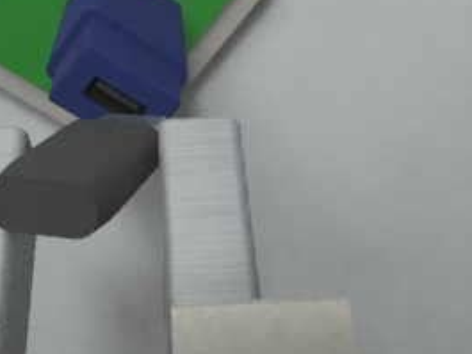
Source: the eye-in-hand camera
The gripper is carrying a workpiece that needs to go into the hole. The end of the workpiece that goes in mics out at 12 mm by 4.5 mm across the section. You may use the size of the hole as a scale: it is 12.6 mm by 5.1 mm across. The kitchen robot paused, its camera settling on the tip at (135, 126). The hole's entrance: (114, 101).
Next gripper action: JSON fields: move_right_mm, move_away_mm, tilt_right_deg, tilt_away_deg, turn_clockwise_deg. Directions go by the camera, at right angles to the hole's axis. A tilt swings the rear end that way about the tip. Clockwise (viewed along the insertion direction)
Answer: {"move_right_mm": -4.4, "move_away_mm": 0.1, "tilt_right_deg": 18, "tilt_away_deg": 13, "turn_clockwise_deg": 38}

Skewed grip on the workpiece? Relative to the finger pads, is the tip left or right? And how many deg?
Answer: Right, 16°
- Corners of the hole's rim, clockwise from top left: (94, 75), (148, 108), (133, 126), (80, 94)
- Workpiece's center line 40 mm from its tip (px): (43, 205)
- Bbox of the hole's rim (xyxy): [80, 75, 148, 126]
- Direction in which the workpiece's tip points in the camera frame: [0.27, -0.26, 0.93]
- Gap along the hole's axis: 9.4 mm
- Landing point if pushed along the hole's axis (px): (136, 102)
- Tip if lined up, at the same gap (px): (112, 125)
